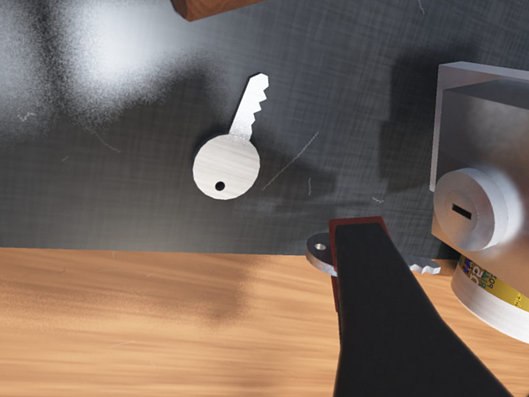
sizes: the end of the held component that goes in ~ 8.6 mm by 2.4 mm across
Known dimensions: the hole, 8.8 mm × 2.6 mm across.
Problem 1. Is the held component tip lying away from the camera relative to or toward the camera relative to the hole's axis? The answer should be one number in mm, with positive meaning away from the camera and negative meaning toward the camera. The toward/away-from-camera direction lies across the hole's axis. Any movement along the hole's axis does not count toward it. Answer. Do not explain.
+17.3

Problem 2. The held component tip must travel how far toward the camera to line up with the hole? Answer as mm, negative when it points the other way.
+17.3

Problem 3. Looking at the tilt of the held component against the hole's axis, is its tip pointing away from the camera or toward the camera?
Toward

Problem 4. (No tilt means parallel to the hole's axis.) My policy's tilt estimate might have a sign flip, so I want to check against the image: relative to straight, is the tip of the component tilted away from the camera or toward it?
The tip is tilted toward the camera.

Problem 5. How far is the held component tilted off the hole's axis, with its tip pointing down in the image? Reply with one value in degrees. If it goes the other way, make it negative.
+25.7
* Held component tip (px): (438, 268)
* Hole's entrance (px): (461, 211)
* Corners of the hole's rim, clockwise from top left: (452, 202), (471, 213), (470, 220), (451, 209)
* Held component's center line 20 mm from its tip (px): (385, 260)
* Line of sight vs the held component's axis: 66.6°
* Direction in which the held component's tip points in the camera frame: [0.99, 0.15, 0.05]
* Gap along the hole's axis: 5.1 mm
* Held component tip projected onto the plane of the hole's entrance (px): (449, 264)
